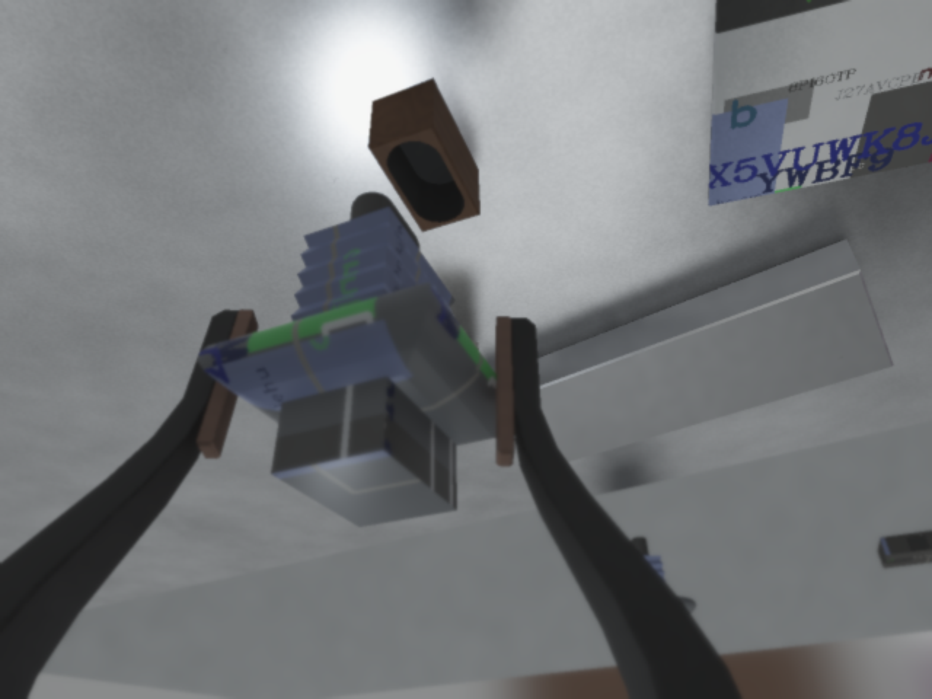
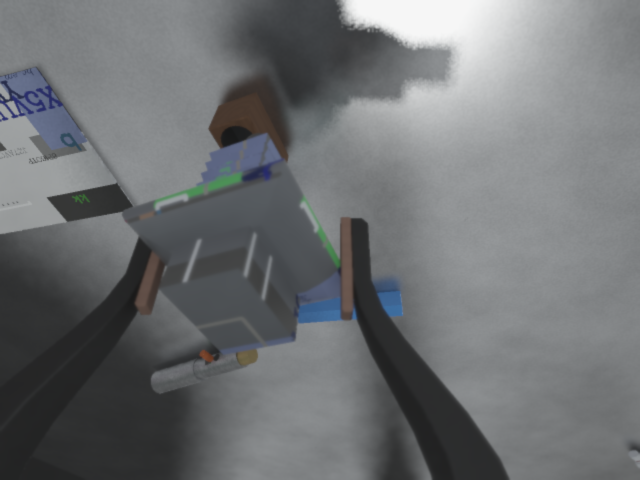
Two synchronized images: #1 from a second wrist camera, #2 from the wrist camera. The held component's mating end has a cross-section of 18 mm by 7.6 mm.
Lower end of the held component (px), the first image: (387, 224)
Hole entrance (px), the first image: (427, 184)
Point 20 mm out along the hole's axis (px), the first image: (425, 266)
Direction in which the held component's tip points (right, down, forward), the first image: [-0.02, -0.83, 0.56]
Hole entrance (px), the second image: (247, 156)
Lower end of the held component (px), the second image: (268, 159)
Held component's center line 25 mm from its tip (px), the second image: (253, 221)
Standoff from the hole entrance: 7 mm
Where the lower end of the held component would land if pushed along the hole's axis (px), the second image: (272, 146)
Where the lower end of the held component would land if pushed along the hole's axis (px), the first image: (388, 199)

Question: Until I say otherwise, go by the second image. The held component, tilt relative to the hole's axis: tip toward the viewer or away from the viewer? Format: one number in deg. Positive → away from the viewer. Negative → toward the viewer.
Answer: 0.0

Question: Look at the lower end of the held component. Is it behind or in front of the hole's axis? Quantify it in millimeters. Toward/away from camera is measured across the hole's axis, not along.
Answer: 6 mm in front

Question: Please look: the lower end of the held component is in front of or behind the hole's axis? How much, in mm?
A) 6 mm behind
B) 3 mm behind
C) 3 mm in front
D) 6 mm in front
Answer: D

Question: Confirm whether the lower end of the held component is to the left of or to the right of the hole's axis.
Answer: Right

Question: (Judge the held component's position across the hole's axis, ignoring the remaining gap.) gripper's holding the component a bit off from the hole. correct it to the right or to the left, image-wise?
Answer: to the left

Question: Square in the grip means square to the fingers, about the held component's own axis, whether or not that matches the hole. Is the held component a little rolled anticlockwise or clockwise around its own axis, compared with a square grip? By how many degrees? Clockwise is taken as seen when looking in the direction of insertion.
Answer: 23.6° anticlockwise

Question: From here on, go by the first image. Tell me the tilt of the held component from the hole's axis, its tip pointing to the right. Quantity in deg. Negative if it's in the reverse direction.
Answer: 0.0
